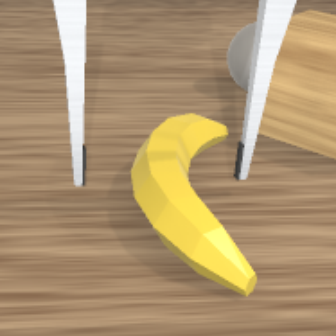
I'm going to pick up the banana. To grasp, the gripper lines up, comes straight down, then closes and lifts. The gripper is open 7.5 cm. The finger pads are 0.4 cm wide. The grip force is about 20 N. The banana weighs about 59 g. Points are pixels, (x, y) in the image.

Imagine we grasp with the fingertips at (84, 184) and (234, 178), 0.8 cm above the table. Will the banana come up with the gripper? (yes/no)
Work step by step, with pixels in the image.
Way in: clear.
The fingers overlap it by 1.6 cm from their tips.
Width at the pads: 2.8 cm
Once gripped, the pads press on it about 10° from head-on.
Weight: about 59 g
Center of mass: (177, 176), 0.7 cm horizontally from the middle of where it's gripped
The pads can hold that.
Answer: yes
